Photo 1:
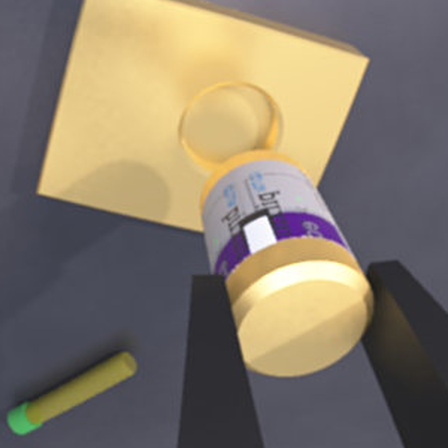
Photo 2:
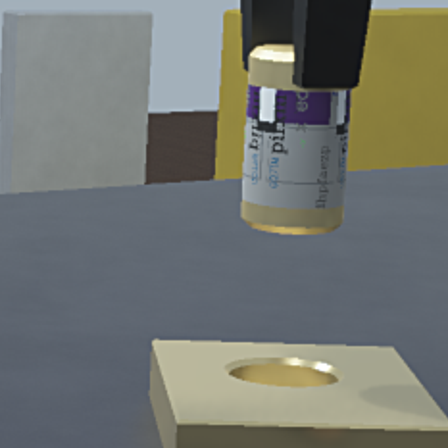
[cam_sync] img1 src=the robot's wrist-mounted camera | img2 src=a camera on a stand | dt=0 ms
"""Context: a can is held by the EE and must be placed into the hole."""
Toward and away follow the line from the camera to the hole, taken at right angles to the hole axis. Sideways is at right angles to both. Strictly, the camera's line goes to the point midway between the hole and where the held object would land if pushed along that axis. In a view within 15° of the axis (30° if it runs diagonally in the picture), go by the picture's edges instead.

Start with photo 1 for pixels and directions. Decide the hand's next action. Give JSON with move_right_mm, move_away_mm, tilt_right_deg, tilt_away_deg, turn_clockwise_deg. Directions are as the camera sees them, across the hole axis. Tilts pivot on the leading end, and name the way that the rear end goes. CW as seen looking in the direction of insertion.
{"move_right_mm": 0.2, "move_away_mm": 0.6, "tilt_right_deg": 0, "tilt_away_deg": 0, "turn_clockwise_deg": 0}
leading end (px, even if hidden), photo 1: (255, 197)
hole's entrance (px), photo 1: (231, 132)
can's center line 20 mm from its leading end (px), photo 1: (272, 244)
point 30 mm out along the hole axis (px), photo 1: (249, 179)
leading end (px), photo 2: (291, 226)
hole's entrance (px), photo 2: (284, 371)
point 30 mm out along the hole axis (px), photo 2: (290, 262)
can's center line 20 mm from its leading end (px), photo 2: (295, 152)
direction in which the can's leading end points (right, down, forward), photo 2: [-0.05, 0.99, 0.13]
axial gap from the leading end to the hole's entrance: 39.9 mm
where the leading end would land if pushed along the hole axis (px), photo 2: (283, 372)
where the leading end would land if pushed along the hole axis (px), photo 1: (229, 131)
